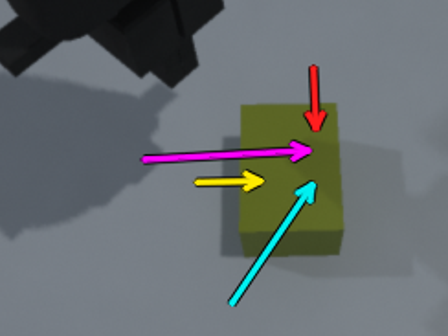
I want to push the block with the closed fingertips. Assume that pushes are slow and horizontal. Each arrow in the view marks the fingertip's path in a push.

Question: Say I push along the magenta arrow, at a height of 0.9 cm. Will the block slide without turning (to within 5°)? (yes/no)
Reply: no
